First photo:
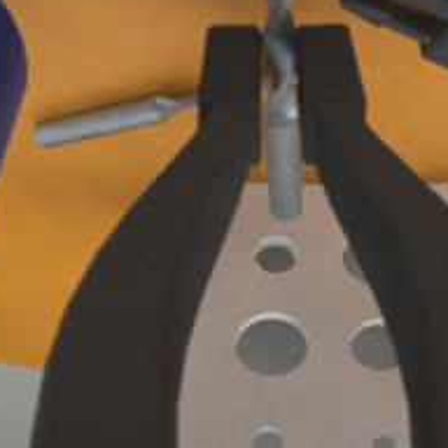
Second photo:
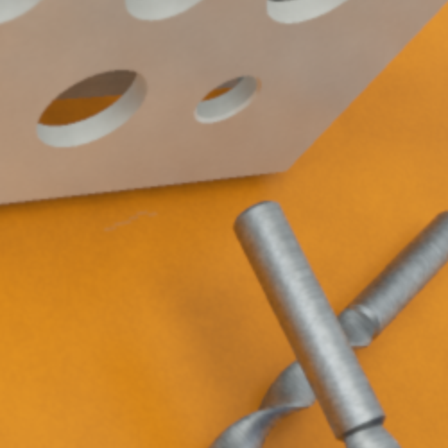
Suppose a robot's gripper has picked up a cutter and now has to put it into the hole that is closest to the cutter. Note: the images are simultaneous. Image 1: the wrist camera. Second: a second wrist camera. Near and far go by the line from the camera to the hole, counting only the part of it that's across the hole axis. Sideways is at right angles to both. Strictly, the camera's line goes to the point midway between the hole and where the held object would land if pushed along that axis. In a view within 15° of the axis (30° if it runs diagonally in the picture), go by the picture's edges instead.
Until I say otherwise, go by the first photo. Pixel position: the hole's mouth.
(275, 255)
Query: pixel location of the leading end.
(286, 209)
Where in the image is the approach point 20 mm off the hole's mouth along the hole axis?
(276, 209)
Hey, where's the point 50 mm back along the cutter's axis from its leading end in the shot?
(278, 53)
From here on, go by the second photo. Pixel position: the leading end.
(253, 212)
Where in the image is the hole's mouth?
(227, 99)
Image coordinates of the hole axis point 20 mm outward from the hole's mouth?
(285, 223)
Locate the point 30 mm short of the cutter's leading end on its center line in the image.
(350, 405)
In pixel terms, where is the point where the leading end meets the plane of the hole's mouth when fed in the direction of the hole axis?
(207, 111)
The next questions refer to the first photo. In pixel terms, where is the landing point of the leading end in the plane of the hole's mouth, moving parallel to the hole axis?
(285, 246)
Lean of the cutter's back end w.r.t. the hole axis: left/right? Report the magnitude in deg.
left, 2.3 degrees
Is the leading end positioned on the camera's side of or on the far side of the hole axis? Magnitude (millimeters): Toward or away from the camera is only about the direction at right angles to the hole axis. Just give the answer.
far side, 2.3 mm
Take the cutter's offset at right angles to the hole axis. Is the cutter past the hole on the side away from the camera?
Yes
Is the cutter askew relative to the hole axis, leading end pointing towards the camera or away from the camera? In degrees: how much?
away, 0.1 degrees
